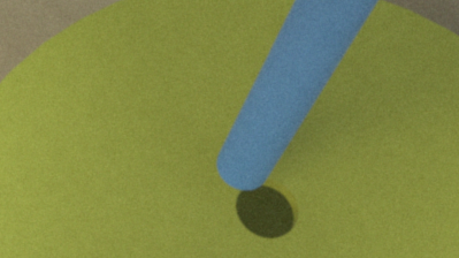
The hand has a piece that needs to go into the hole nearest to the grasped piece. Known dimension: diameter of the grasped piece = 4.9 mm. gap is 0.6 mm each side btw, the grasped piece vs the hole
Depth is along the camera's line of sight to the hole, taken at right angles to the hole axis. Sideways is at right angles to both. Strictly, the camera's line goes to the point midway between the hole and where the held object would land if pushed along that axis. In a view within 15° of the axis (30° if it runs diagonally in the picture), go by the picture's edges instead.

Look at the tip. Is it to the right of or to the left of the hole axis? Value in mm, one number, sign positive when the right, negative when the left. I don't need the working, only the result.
-3.9
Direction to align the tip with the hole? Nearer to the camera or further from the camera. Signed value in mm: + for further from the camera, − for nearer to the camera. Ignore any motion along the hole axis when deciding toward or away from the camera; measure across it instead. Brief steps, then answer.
Tip at (243, 165), hole at (267, 208)
Gap along the axis ≈ 3.6 mm
Pushed straight in, it lands at (234, 181)
Its miss has a component of 5.1 px further from the camera
Scale that way ≈ 9.49 px/mm
Offset = 5.1 / 9.49 = 0.5 mm
=> -0.5
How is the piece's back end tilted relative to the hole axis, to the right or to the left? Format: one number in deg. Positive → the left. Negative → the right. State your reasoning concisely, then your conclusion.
Tip at (243, 165)
20 mm back along its center line: (308, 49)
If it were straight, that would be at (308, 49)
The difference has a component of 0.0 px to the right
At about 13.73 px/mm, that's 0.0 / 13.73 = 0.0 mm
Its back end leans asin(0.0 / 20) = 0° that way
=> 0
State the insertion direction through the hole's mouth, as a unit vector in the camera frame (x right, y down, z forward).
[-0.16, 0.42, 0.89]
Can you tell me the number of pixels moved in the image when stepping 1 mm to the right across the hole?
10.8
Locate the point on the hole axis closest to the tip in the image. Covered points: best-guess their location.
(277, 192)
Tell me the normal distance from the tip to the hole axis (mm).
3.9
